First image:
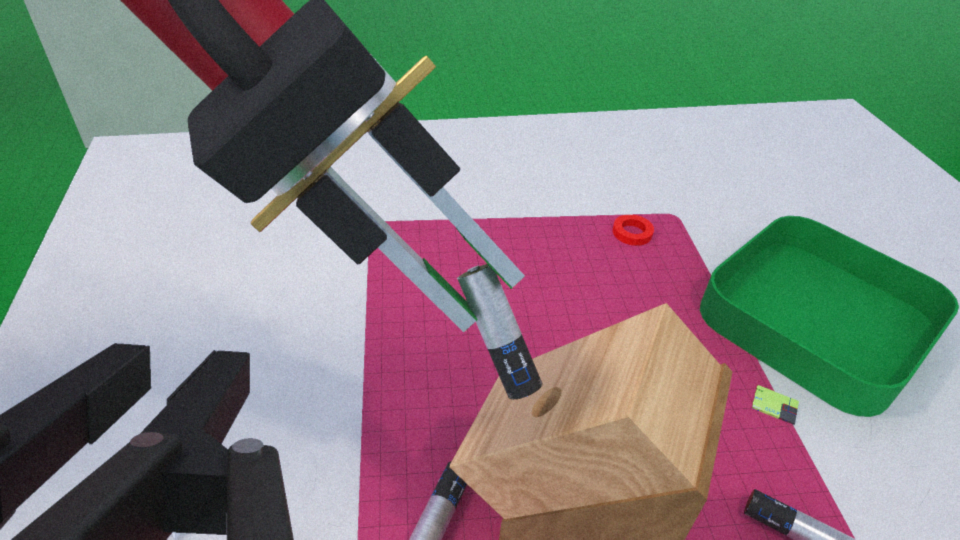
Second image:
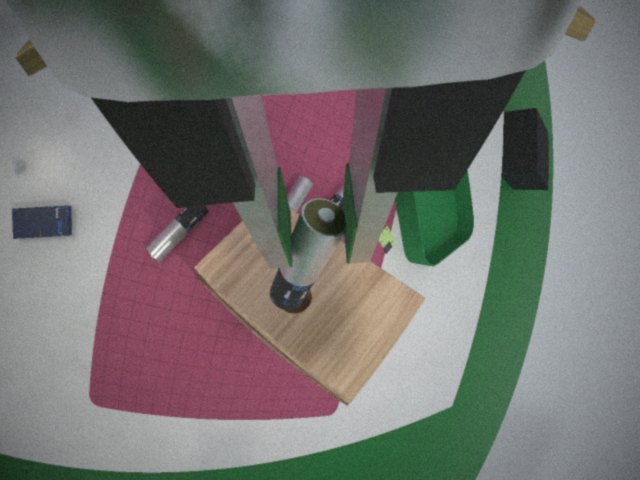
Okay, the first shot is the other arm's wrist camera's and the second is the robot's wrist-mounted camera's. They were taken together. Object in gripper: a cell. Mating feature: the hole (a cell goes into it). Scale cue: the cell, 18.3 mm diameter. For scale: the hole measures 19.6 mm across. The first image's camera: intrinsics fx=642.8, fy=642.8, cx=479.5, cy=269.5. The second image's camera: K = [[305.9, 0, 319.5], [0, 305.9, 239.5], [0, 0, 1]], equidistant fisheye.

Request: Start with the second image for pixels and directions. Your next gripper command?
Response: Swing the cell's back end 21° left, pivoting on its tip. Shift the cell 4 mm right and 2 mm to the far side. Then guide it straight in.
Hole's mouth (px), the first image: (546, 402)
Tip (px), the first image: (525, 391)
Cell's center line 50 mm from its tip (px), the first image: (486, 298)
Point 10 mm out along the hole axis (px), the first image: (533, 388)
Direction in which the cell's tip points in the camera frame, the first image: [0.39, 0.91, 0.12]
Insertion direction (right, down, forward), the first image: [0.67, 0.71, 0.21]
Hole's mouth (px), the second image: (294, 297)
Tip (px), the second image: (286, 294)
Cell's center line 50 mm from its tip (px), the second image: (313, 240)
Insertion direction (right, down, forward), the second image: [0.03, 0.51, 0.86]
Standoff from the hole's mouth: 13 mm
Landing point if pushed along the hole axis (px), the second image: (289, 302)
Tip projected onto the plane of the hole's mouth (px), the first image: (543, 408)
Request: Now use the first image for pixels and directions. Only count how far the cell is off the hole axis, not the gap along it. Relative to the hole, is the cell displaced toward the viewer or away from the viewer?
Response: Toward the viewer
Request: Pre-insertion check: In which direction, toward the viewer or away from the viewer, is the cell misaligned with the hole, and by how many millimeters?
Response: Toward the viewer, 3 mm
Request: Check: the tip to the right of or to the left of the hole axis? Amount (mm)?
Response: Left, 4 mm
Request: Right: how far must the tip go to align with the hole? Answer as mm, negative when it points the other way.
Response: 4
